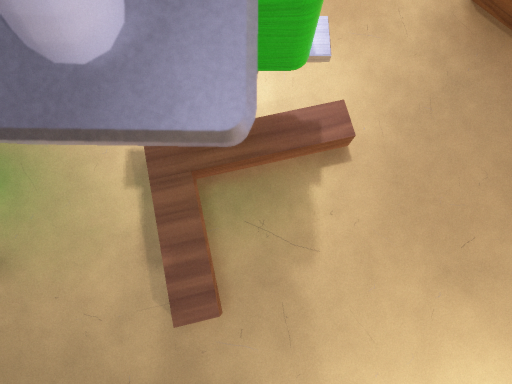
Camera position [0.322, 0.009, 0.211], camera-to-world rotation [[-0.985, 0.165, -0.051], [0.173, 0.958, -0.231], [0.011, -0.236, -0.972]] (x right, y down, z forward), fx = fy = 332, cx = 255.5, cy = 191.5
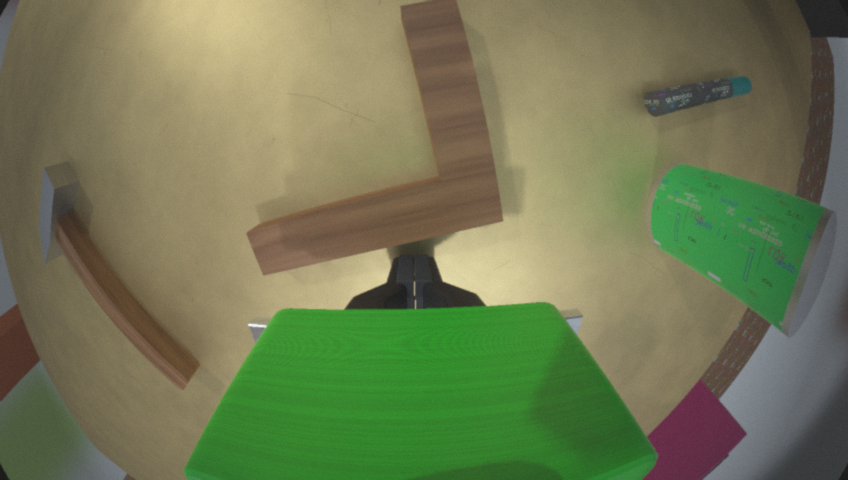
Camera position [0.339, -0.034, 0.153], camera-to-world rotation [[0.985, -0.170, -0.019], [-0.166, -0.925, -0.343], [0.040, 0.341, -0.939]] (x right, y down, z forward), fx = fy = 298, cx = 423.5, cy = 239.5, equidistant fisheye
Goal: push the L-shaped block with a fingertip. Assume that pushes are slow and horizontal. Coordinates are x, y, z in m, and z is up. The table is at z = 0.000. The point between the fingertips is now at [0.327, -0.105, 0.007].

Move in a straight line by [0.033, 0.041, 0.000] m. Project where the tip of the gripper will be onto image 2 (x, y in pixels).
[464, 188]

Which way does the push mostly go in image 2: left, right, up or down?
up

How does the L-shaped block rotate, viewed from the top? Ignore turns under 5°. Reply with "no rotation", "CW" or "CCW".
CCW
